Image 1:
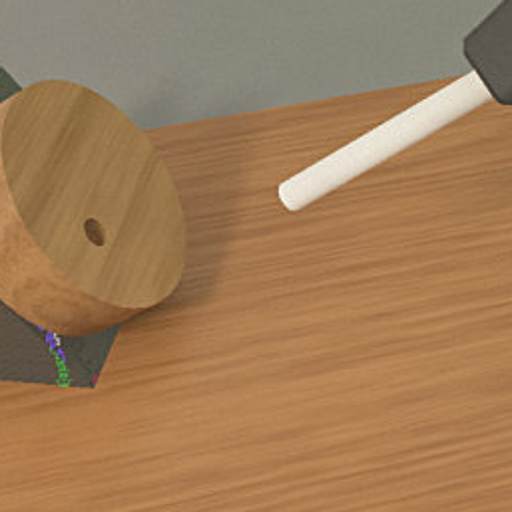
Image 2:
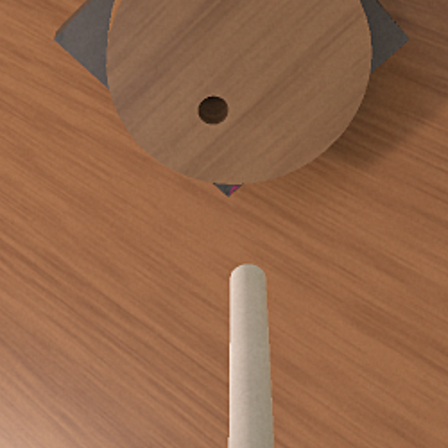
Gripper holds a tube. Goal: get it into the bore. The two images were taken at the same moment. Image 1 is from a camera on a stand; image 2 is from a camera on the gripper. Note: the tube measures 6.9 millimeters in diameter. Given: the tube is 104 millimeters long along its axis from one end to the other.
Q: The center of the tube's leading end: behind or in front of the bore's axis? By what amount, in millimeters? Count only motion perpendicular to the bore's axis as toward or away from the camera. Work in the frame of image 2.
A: behind, 14.0 mm
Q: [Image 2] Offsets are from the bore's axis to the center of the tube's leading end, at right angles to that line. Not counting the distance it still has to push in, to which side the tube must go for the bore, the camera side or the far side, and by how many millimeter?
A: To the camera side, 14.0 mm.
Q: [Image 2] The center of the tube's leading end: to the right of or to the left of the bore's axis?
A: right
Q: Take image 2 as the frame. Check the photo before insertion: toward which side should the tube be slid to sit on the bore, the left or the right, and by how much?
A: The left, 1.9 mm
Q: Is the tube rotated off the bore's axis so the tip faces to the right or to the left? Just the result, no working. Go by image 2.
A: right
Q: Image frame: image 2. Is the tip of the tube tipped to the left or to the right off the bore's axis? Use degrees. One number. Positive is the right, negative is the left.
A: 4
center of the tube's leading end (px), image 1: (289,196)
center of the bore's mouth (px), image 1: (95,232)
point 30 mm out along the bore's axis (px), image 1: (188,180)
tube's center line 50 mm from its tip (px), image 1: (465,95)
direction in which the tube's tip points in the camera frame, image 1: [-0.76, 0.41, 0.50]
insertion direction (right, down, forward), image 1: [-0.81, 0.40, 0.44]
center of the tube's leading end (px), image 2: (248,279)
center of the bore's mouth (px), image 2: (213,110)
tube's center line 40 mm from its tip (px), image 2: (250,414)
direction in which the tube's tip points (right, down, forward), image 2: [0.04, -0.49, 0.87]
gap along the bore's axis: 51.7 mm
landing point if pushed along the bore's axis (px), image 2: (229,162)
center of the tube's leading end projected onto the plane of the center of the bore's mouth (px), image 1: (122,284)
